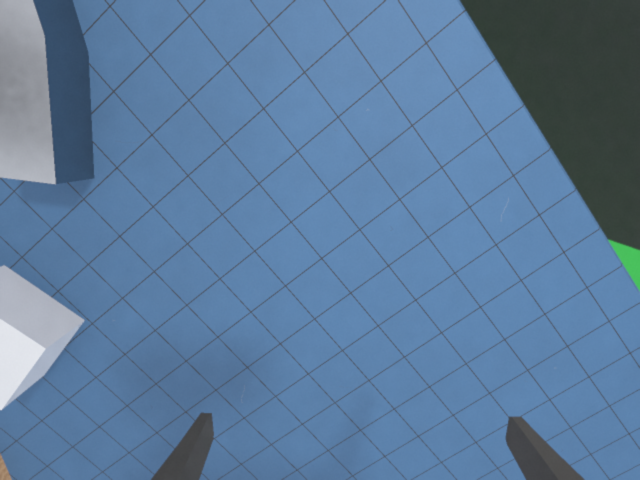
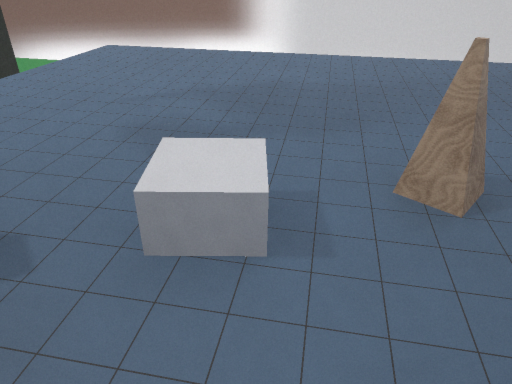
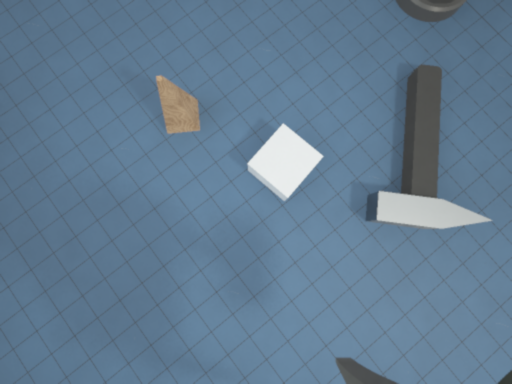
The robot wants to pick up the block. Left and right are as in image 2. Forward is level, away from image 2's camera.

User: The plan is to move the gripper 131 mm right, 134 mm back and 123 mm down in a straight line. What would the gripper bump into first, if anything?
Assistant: The block
